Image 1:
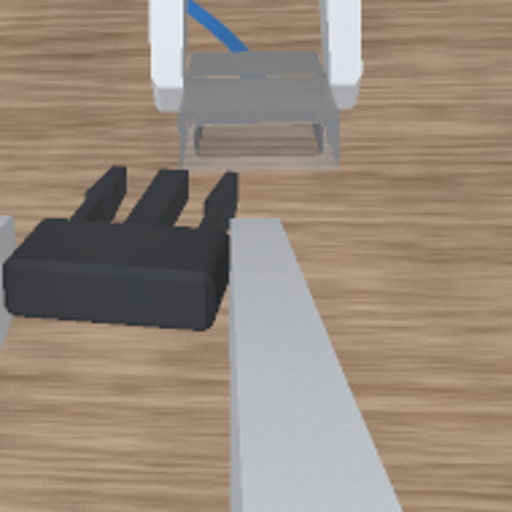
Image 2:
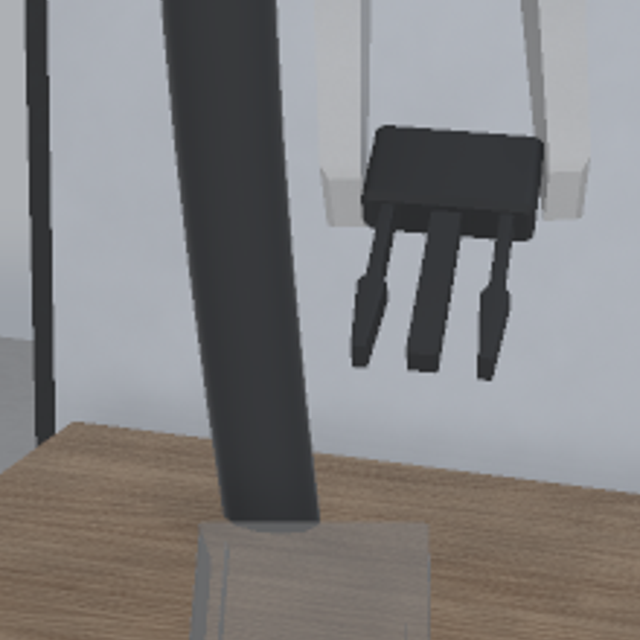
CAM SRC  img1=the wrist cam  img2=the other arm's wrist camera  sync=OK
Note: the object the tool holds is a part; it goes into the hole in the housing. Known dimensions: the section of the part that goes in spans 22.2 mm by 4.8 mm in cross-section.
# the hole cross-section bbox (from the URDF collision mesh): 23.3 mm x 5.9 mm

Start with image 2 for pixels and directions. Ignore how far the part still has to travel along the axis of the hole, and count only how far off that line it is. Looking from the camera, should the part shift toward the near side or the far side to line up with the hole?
Far side

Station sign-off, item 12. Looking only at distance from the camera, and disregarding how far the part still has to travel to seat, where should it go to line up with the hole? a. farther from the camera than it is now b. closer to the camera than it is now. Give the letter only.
a

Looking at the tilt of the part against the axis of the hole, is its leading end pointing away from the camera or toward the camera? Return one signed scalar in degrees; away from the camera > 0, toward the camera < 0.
-0.7

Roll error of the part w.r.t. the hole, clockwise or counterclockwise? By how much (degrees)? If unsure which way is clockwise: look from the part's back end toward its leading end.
Clockwise, 1.8 deg

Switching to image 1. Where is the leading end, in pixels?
(175, 183)

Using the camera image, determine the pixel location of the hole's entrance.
(258, 140)

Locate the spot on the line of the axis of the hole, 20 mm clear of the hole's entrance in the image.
(261, 173)

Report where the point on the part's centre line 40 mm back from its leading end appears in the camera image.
(110, 288)

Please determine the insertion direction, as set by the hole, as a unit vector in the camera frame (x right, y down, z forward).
[0.01, -0.31, 0.95]

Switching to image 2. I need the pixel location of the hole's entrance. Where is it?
(317, 544)

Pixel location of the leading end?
(421, 363)

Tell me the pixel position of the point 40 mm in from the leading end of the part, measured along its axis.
(458, 158)

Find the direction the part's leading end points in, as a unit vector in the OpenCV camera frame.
[-0.14, 0.88, -0.44]

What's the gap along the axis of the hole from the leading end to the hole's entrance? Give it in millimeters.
28.1 mm

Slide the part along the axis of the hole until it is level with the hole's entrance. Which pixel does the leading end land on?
(422, 540)

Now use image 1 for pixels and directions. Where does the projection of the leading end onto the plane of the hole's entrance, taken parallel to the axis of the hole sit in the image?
(183, 135)

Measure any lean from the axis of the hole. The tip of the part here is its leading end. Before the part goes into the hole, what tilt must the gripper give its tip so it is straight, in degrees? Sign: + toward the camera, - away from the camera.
-1.6°

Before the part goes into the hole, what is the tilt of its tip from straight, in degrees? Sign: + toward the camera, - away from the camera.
+1.6°
